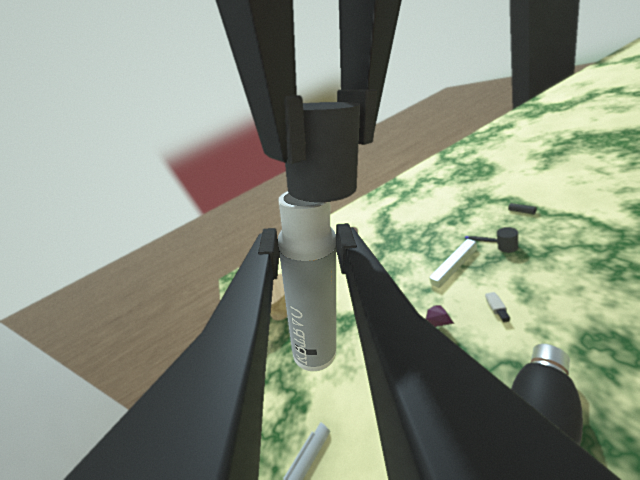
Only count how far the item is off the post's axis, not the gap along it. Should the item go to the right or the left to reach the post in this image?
The left
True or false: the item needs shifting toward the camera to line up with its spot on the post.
False
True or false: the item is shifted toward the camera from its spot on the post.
True
